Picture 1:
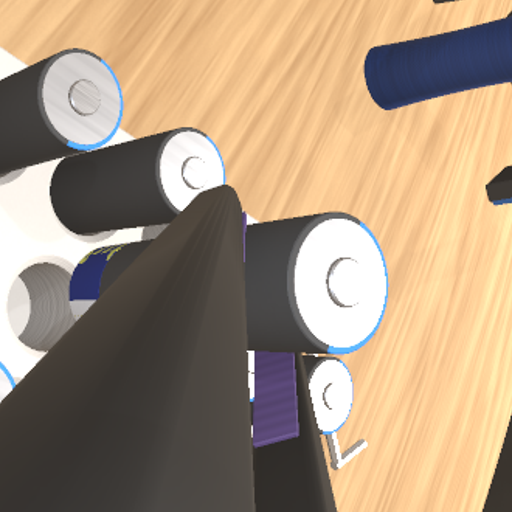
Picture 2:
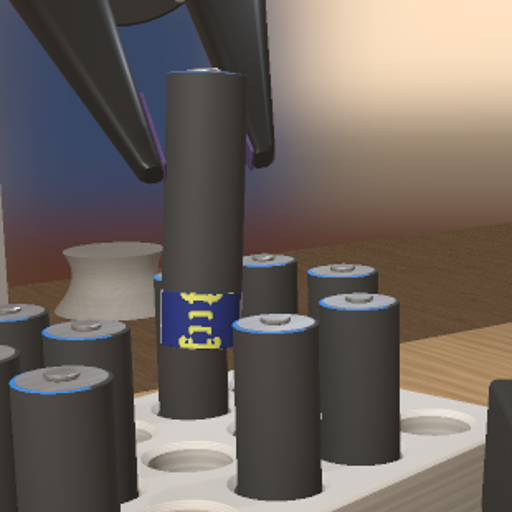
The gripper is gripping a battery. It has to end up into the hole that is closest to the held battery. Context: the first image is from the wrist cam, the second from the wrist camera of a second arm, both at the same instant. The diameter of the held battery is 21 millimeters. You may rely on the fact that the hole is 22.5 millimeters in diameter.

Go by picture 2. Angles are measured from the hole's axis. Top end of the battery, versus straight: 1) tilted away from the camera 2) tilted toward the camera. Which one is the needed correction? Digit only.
2
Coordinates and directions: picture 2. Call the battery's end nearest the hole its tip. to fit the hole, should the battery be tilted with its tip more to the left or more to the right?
right
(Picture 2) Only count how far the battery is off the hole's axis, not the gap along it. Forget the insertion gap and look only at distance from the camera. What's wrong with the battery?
Too far from the camera.
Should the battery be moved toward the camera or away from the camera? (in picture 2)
toward the camera
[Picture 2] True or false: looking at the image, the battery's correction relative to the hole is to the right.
False
